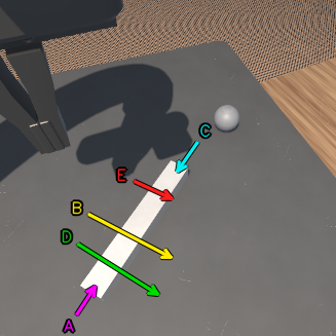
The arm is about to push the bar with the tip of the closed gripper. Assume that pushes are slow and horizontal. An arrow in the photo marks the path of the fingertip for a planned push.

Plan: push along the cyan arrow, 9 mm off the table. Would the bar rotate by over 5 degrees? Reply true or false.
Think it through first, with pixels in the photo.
The push goes from (197, 142) to (177, 170).
In the photo, it goes mostly down.
The center of mass is at (142, 222).
The push's line passes through the center of mass.
Pushing down, through the center of mass, slides it with almost no turn.
Answer: false
